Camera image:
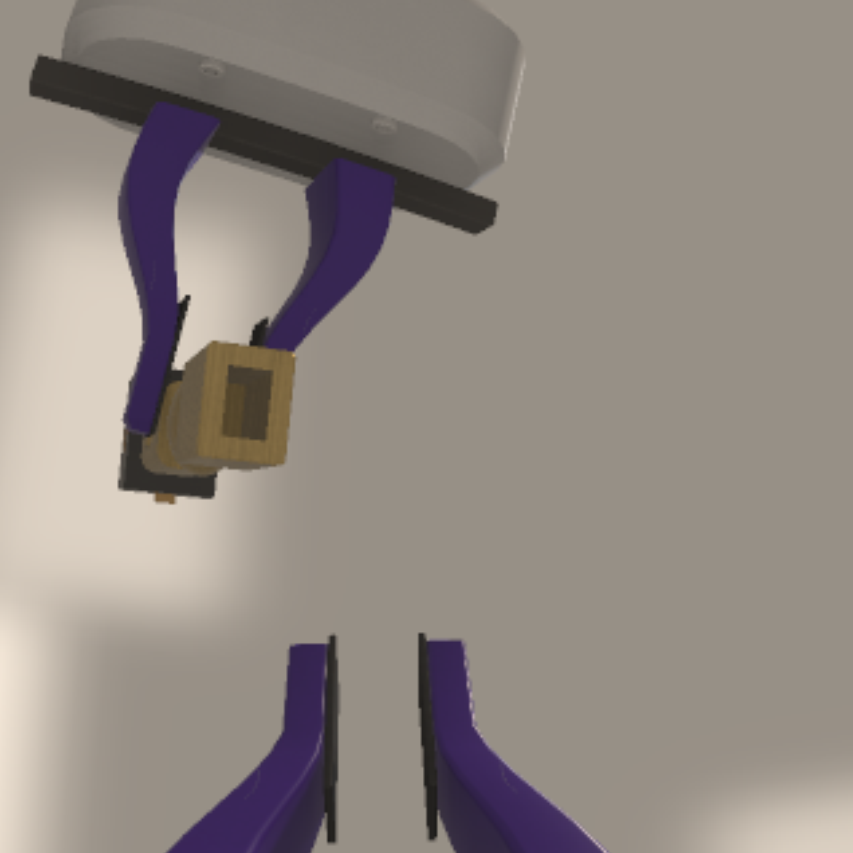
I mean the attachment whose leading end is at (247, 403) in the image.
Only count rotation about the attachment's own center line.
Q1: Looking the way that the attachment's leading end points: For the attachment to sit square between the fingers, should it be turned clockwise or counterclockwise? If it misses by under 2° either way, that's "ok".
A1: Counterclockwise
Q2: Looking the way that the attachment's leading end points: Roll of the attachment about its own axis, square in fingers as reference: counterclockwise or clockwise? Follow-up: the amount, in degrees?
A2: 8.0° clockwise
